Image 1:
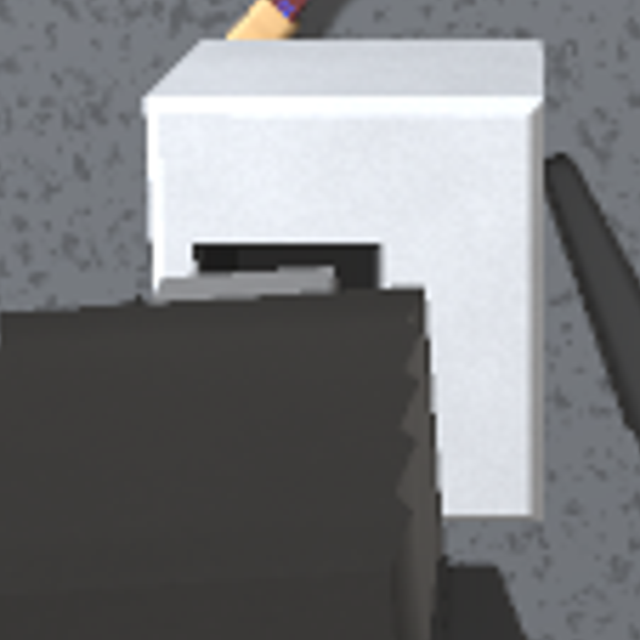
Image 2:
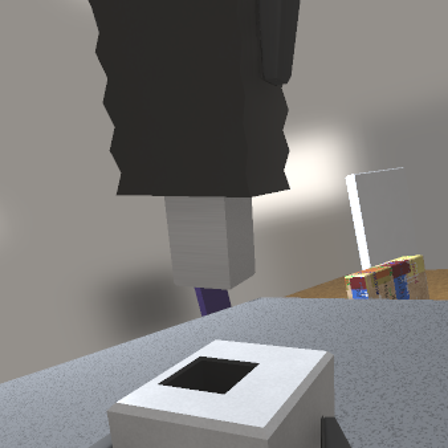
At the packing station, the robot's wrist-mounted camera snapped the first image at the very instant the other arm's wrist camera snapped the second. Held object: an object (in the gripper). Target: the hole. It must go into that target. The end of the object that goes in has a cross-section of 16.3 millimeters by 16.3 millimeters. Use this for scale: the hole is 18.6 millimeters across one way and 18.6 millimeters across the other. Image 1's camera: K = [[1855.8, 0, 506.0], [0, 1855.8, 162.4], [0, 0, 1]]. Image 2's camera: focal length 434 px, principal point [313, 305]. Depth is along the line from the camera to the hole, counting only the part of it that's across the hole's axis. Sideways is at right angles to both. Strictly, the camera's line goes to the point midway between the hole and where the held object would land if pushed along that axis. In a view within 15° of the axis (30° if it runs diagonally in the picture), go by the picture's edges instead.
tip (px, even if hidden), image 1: [257, 349]
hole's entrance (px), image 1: [289, 332]
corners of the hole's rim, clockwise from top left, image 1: [201, 251], [372, 251], [375, 413], [208, 412]
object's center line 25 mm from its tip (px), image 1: [225, 461]
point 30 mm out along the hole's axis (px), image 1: [250, 435]
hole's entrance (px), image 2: [211, 373]
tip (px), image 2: [216, 280]
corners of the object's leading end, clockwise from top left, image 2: [176, 285], [205, 271], [253, 275], [229, 289]
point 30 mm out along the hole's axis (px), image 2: [200, 267]
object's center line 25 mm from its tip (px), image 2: [209, 186]
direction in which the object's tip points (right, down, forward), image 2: [0.01, 0.95, 0.32]
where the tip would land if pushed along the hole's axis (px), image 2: [224, 364]
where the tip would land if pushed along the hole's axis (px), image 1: [289, 273]
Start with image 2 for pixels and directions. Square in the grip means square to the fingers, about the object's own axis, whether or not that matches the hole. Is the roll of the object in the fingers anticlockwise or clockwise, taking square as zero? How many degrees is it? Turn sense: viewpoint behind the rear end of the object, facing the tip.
3° anticlockwise
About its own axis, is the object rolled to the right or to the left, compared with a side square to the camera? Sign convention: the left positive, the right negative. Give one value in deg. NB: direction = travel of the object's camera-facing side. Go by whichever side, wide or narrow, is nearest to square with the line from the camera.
29
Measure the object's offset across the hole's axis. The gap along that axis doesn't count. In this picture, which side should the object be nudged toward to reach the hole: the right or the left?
It should be nudged toward the left.
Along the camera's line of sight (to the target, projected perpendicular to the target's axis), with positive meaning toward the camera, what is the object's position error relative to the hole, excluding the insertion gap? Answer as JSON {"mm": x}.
{"mm": -5.6}
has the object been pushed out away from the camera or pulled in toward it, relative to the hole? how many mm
pushed out away from the camera, 5.6 mm
